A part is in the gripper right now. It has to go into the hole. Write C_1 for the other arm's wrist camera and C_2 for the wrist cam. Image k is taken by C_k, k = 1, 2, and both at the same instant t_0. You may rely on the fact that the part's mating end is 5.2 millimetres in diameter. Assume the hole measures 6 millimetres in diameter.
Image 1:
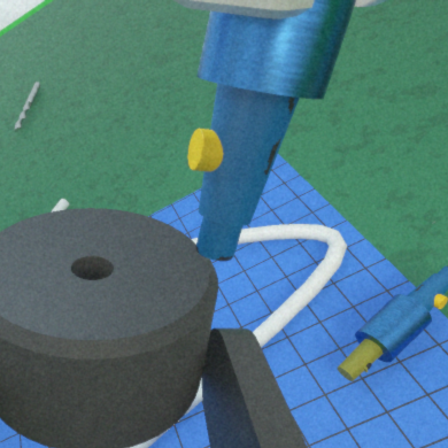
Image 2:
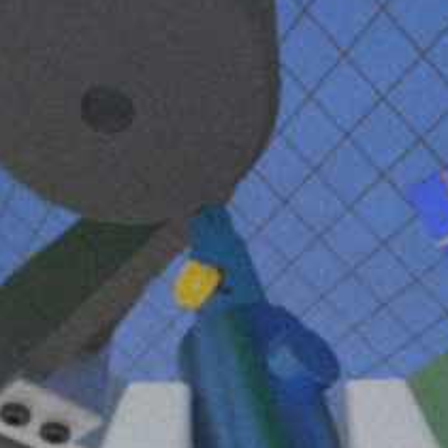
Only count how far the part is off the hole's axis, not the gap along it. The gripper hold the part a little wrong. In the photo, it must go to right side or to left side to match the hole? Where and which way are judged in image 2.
Left side

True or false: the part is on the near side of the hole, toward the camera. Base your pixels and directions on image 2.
False

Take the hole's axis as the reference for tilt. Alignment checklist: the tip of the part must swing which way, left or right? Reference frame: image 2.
right

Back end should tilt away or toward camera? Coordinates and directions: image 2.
away
